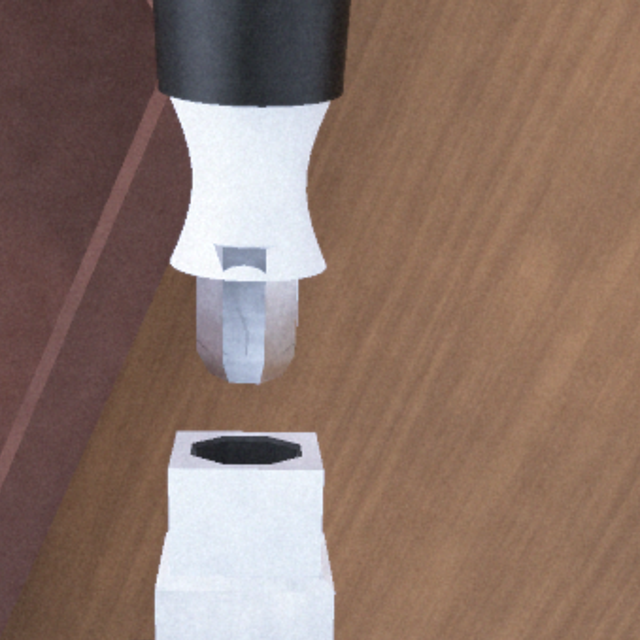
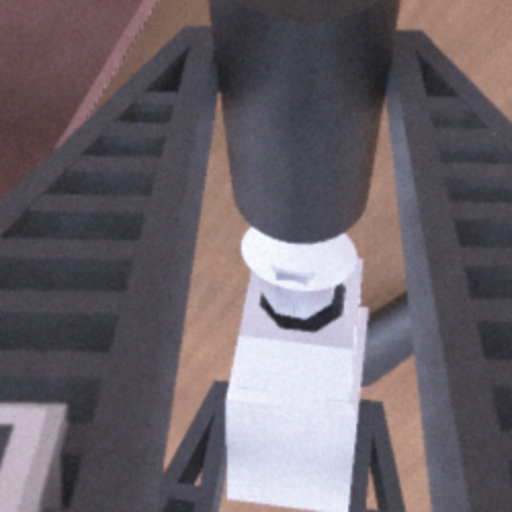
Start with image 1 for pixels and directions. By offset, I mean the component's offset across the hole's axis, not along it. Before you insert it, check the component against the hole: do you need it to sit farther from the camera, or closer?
Farther

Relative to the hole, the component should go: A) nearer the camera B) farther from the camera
B

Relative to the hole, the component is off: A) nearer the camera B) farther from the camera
A

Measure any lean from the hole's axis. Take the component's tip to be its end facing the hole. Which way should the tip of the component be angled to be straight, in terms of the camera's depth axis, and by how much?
Toward the camera, 11.7°
